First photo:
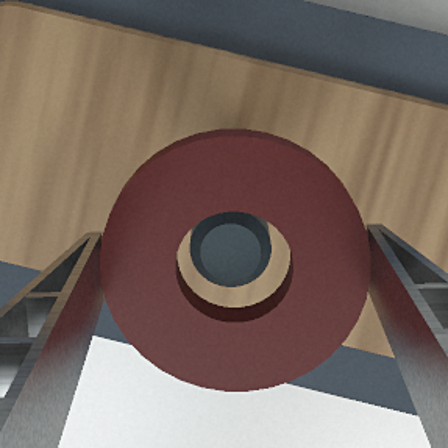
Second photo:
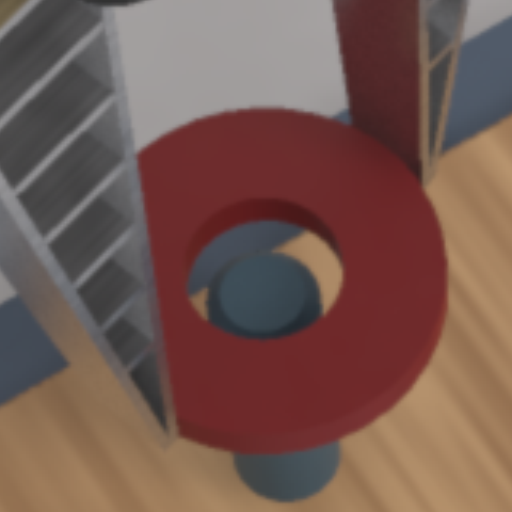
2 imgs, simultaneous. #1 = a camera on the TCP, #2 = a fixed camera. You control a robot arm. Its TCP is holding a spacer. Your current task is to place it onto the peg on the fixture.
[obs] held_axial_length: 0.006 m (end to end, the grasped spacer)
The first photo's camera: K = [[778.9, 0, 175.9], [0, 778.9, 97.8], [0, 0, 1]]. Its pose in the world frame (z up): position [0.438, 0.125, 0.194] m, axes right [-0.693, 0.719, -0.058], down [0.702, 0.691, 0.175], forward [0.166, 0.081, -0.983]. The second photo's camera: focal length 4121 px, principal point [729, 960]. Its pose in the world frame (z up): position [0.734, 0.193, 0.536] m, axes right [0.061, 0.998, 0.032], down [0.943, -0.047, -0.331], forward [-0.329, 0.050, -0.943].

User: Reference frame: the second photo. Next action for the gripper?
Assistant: It's lined up and straight, so slide it straight on.
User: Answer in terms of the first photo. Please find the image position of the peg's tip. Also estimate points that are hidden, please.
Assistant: [230, 252]
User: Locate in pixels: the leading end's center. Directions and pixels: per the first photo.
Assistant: [233, 254]
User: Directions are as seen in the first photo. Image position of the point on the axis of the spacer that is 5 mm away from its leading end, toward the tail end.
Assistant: [233, 265]
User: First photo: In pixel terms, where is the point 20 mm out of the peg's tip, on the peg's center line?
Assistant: [232, 300]
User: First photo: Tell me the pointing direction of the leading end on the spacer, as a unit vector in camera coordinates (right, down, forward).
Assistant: [0.06, -0.18, 0.98]
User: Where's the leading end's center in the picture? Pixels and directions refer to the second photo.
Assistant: [266, 291]
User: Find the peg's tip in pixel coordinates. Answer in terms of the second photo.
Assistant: [262, 293]
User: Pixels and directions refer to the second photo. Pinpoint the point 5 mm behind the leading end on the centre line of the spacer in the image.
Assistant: [263, 272]
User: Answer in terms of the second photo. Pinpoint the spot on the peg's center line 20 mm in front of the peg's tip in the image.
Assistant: [250, 216]
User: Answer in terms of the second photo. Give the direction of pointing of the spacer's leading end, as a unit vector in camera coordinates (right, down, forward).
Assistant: [-0.04, 0.33, 0.94]
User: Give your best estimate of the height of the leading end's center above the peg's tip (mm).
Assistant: 0.3 mm
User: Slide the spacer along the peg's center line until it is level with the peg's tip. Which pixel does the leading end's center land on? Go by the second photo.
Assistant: [266, 292]
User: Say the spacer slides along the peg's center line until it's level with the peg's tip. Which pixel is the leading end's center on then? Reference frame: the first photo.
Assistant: [233, 254]
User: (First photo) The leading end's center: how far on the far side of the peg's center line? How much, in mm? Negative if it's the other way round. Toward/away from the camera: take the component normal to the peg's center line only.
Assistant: 0.3
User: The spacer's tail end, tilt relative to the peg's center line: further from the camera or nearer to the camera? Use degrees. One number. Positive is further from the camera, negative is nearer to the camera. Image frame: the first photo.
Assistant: 0
